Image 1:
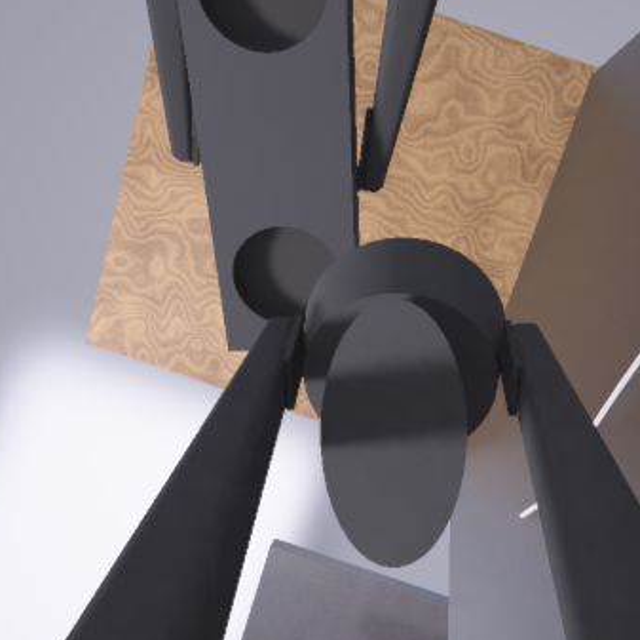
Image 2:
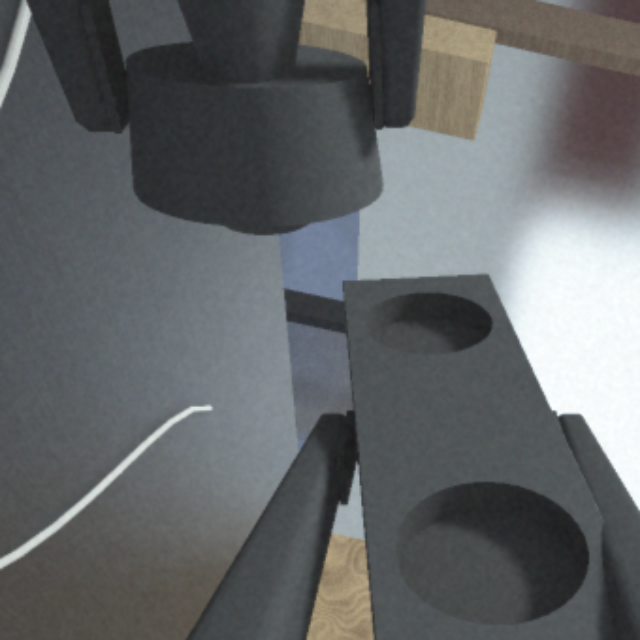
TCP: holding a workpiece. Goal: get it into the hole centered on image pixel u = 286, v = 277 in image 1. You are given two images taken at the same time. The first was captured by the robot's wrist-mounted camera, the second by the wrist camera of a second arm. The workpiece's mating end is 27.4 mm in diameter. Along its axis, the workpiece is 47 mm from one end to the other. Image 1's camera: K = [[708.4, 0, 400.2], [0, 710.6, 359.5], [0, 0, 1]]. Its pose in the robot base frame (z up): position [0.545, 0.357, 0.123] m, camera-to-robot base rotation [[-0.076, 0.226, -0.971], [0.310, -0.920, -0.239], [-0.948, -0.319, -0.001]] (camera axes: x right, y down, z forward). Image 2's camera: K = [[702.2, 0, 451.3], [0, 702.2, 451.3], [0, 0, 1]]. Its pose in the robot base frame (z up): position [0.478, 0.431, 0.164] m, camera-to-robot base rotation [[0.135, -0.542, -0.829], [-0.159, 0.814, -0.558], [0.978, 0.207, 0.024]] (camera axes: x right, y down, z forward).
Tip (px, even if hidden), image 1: [406, 317]
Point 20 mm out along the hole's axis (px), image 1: [273, 315]
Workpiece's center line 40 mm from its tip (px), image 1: [395, 426]
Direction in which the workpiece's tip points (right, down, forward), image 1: [0.05, -0.53, 0.85]
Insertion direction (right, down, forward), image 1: [0.01, -0.53, 0.85]
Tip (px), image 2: [266, 218]
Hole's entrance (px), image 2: [428, 321]
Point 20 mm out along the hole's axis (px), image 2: [429, 230]
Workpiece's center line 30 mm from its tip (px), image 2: [247, 31]
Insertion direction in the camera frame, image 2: [-0.02, 0.78, 0.63]
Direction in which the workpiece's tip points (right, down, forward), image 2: [-0.06, 0.78, 0.62]
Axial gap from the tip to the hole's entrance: 24.5 mm
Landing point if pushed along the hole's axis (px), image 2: [283, 335]
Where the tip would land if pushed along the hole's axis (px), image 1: [407, 270]
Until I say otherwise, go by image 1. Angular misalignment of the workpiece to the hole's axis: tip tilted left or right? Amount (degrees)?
Right, 2.3°
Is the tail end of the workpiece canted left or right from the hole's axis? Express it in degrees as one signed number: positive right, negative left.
-2.3
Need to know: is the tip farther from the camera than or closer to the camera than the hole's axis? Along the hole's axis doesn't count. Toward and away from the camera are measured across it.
Closer
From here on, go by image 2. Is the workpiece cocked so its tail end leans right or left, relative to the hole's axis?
Right
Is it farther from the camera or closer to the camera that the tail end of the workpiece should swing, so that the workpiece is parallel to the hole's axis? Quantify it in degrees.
Farther, 0.1°
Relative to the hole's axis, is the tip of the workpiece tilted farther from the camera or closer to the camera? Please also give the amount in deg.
Farther, 0.1°
